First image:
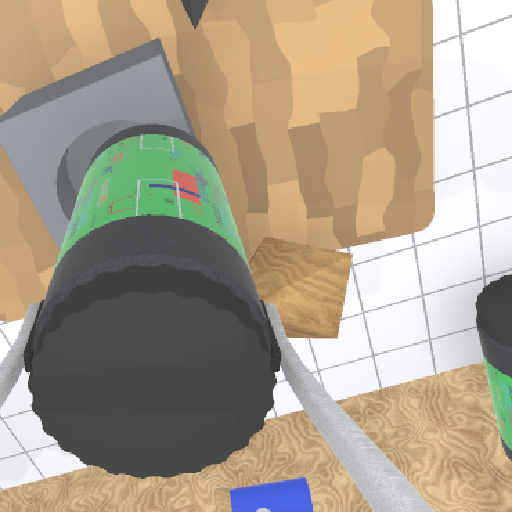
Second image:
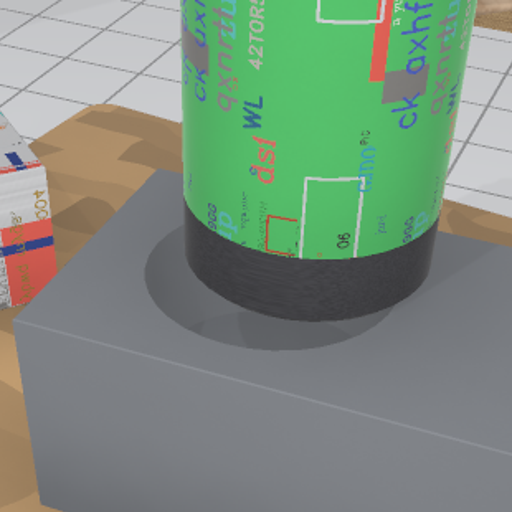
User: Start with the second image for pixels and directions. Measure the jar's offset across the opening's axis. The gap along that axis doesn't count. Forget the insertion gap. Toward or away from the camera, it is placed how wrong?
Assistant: Too far away from the camera
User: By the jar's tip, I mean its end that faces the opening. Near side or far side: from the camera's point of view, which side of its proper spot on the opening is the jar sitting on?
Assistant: Far side
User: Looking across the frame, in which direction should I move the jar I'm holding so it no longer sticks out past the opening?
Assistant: To the left.
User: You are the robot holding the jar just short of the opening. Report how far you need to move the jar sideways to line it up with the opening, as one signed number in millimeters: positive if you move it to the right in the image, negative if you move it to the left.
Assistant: -9 mm
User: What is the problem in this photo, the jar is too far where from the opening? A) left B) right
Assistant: B
